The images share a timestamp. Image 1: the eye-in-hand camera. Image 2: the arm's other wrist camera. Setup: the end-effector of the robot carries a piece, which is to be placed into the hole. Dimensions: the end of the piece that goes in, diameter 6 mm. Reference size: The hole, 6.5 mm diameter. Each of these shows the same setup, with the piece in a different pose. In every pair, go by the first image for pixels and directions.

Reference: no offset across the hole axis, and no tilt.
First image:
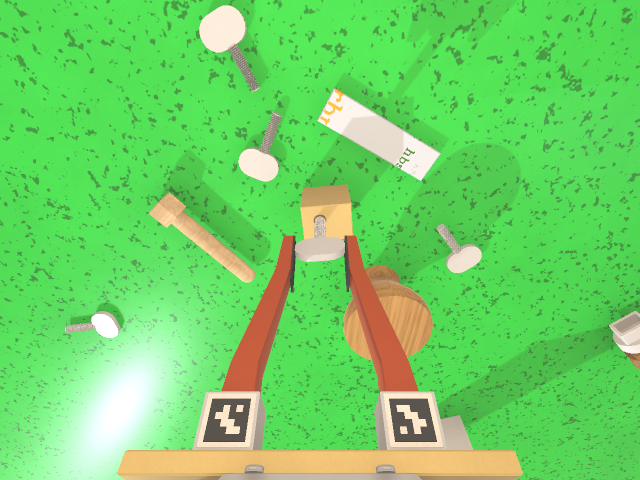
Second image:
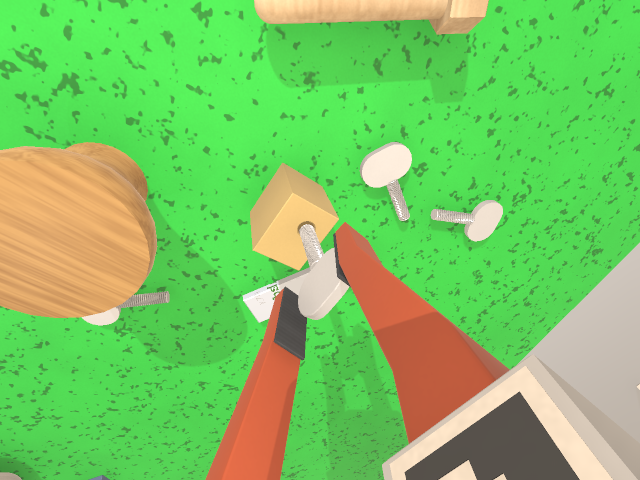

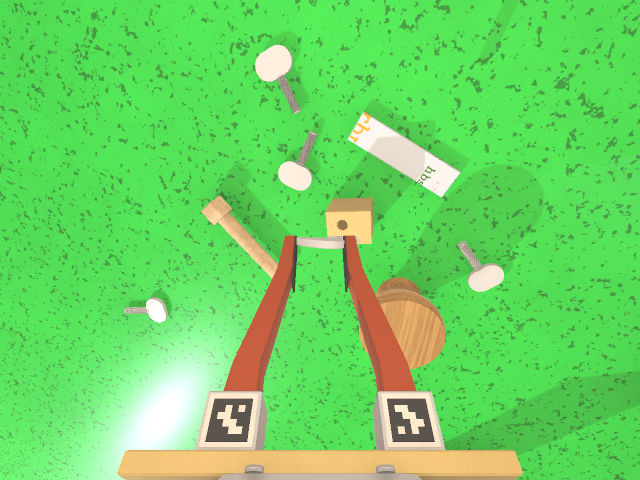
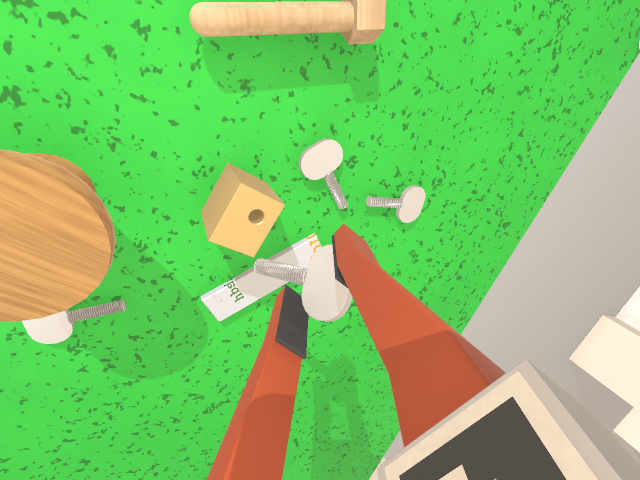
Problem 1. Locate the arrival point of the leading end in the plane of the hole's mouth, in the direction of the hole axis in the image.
[357, 225]

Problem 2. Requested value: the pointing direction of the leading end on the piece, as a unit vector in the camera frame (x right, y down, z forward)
[0.60, -0.02, 0.80]

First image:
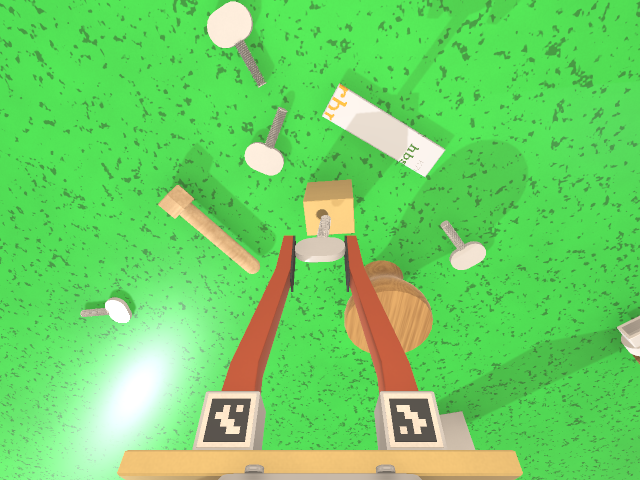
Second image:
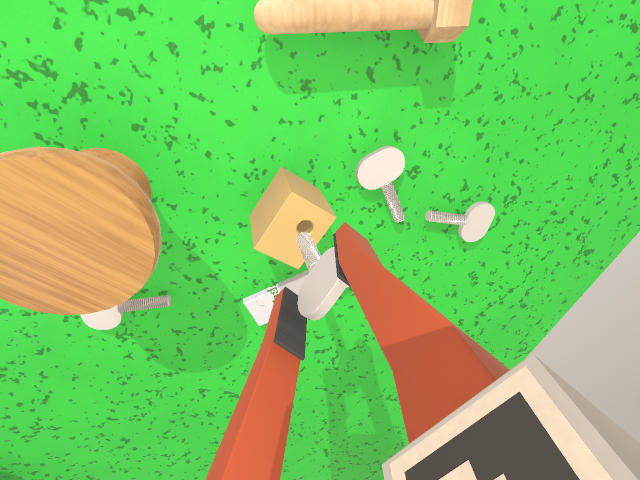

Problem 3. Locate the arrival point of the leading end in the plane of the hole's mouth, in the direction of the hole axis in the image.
[326, 215]

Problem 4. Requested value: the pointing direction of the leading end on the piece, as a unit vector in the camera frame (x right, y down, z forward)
[0.10, -0.50, 0.86]

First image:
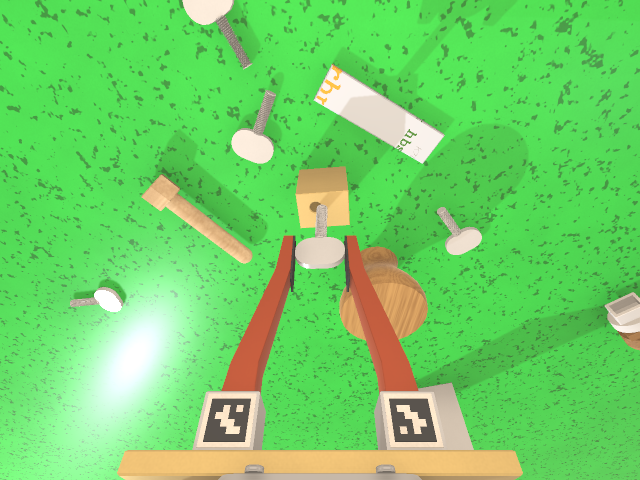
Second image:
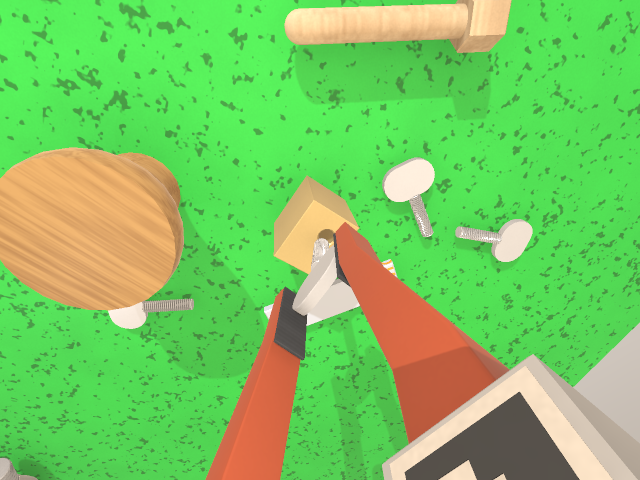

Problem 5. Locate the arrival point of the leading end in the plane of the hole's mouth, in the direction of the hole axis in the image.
[322, 207]

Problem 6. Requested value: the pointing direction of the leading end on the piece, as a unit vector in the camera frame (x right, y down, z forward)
[0.04, -0.74, 0.67]
